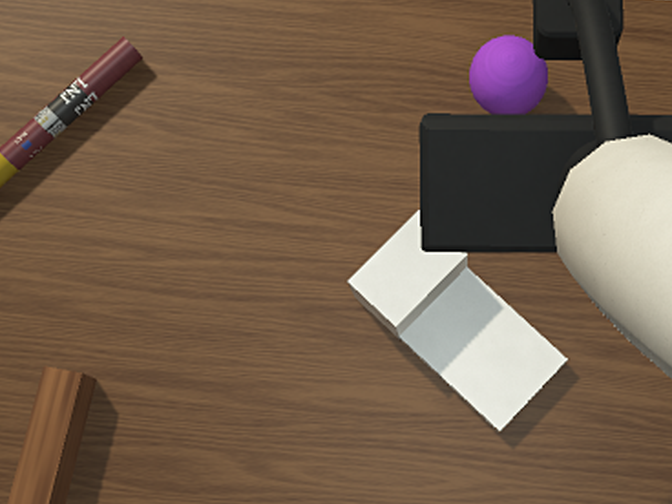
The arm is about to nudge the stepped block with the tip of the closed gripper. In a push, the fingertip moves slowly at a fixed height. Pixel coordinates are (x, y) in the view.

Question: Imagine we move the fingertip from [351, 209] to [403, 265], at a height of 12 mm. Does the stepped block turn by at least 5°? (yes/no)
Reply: no
